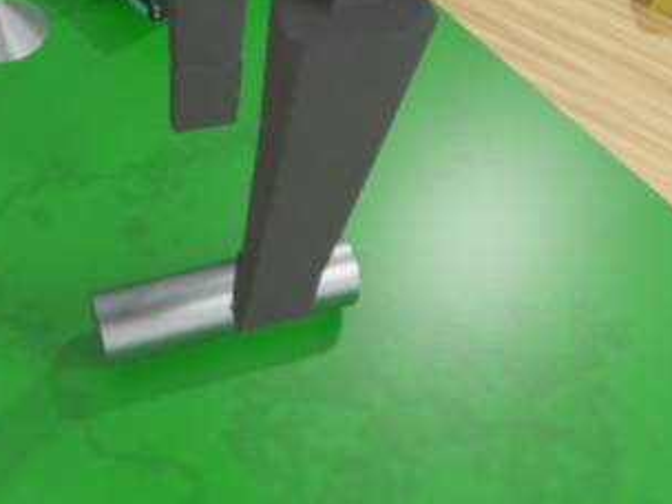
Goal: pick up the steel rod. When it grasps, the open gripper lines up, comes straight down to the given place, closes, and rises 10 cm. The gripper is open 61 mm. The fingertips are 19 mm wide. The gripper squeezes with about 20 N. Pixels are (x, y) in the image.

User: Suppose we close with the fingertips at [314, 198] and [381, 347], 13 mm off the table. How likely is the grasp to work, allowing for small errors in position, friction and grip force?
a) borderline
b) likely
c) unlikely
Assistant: a
